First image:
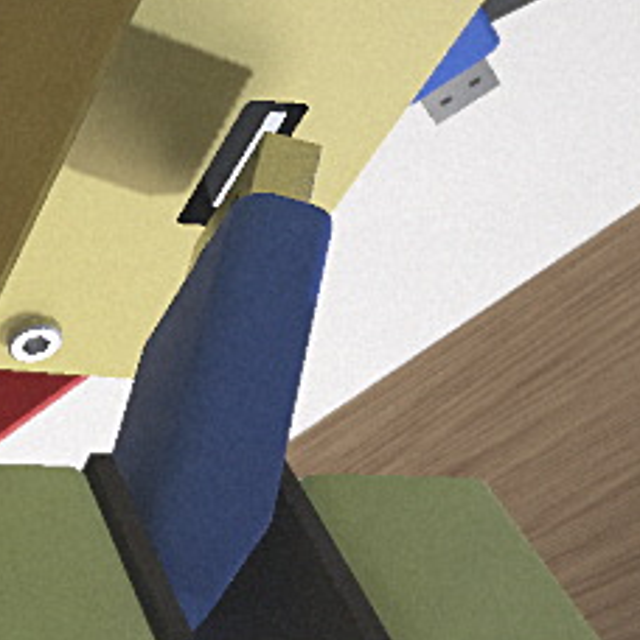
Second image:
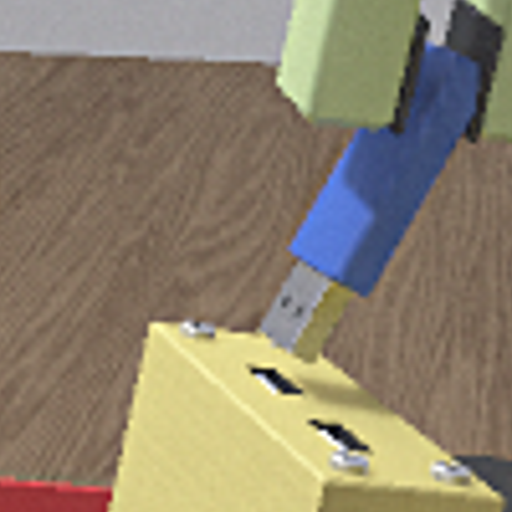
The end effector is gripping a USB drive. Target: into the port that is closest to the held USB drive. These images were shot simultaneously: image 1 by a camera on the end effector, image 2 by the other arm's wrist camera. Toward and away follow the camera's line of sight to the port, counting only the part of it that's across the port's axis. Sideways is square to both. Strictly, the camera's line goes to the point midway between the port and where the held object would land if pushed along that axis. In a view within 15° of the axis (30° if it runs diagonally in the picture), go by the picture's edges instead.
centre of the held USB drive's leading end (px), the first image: (255, 197)
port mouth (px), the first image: (239, 166)
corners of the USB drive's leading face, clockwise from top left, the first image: (265, 128), (324, 144), (246, 260), (193, 245)
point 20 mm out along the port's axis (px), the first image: (291, 332)
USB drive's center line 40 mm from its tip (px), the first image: (164, 548)
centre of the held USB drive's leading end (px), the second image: (284, 348)
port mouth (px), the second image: (274, 380)
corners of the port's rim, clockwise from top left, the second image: (243, 365), (275, 369), (307, 396), (273, 392)
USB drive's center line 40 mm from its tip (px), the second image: (425, 103)
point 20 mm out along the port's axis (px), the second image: (305, 244)
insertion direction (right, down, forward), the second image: [-0.22, 0.97, 0.05]
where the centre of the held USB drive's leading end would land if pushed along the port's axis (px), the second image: (277, 382)
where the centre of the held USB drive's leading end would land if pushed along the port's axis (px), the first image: (243, 159)
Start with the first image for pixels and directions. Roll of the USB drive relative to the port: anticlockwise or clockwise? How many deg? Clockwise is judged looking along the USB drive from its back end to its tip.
anticlockwise, 1 degree
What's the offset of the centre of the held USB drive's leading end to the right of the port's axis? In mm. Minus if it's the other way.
0.4
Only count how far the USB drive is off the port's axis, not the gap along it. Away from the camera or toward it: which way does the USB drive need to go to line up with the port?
away
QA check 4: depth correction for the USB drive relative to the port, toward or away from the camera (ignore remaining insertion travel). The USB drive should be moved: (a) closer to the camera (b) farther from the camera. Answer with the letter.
b
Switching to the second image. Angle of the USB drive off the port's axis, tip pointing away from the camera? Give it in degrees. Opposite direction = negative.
-9
